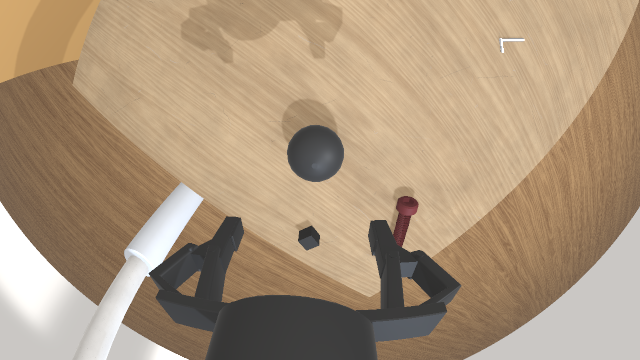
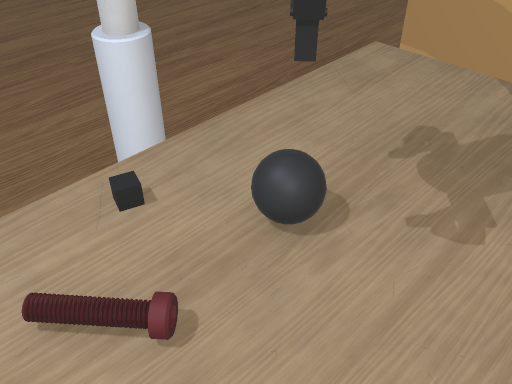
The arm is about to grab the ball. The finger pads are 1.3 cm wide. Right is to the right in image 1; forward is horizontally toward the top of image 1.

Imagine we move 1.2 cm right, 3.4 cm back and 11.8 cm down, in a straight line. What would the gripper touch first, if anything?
Nothing
